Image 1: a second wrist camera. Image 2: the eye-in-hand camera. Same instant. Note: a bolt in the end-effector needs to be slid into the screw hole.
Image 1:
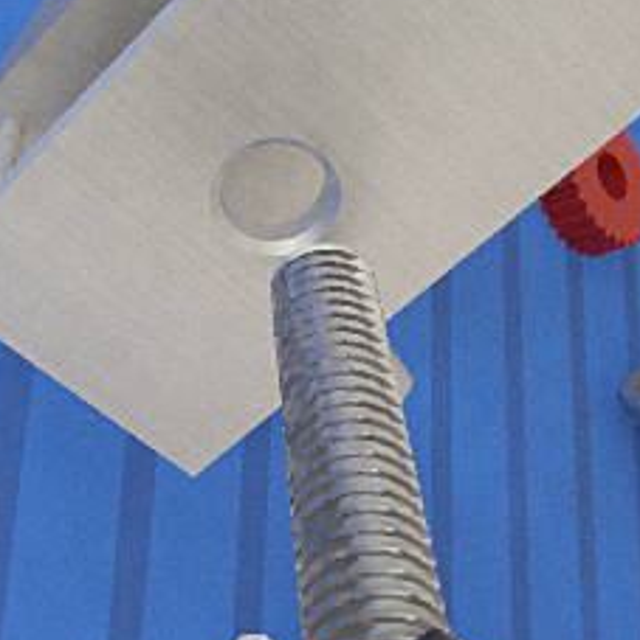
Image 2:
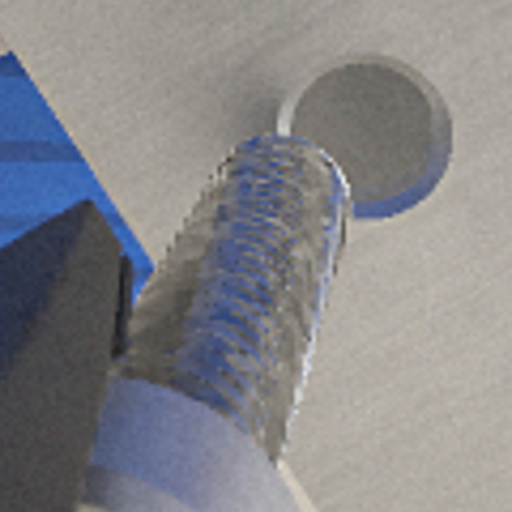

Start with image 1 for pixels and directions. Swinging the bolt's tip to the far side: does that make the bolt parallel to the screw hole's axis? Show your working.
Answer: Tip at [322, 282]
50 mm back along its center line: [362, 550]
If it were straight, that would be at [371, 511]
The difference has a component of 39.0 px to the far side
At about 6.39 px/mm, that's 39.0 / 6.39 = 6.1 mm
Its rear end leans asin(6.1 / 50) = 7° that way, so its tip points to the near side
Final answer: yes
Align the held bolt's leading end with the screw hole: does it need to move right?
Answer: no
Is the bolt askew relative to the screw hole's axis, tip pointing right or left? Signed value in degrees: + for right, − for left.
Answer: +2
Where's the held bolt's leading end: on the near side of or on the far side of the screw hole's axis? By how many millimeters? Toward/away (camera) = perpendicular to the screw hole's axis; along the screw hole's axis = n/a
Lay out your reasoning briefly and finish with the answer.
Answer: Image 1: tip at [322, 282], screw hole at [275, 198]
Image 2: tip at [281, 200], screw hole at [363, 137]
Let g be the gap along the axis, d the offset away from image 1's camera, and s the offset to the right in image 1
s ≈ 4.5 mm
In image 1 it looks 13.4 mm out along the axis: 0.45 g + 0.89 d - 0.03 s = 13.4
In image 2 it looks -10.1 mm across the axis (right is positive): -0.98 d - 0.2 s = -10.1
Solving: g = 11.5 mm, d = 9.4 mm
Final answer: far side, 9.4 mm
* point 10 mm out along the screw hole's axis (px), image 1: [280, 229]
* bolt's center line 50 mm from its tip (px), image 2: [209, 364]
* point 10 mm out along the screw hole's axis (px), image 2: [368, 162]
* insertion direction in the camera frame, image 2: [0.16, -0.15, 0.98]
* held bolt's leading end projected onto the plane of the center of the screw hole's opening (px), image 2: [280, 170]
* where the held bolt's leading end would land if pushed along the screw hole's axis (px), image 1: [314, 245]
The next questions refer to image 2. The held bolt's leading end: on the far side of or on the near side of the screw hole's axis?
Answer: far side
